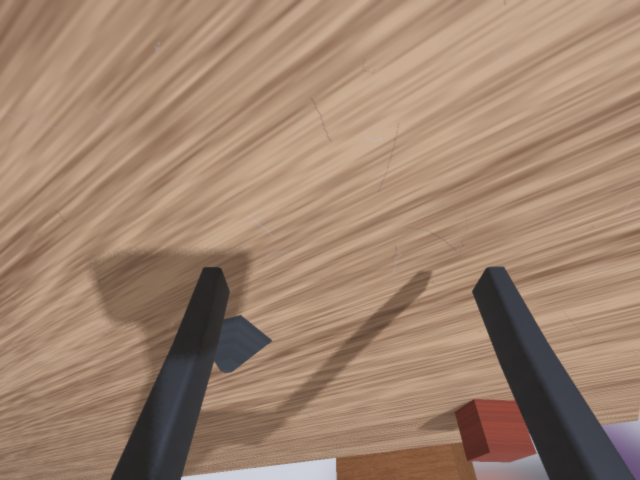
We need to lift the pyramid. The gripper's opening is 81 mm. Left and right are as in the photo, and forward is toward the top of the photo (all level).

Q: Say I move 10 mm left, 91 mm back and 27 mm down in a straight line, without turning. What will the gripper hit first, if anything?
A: The pyramid
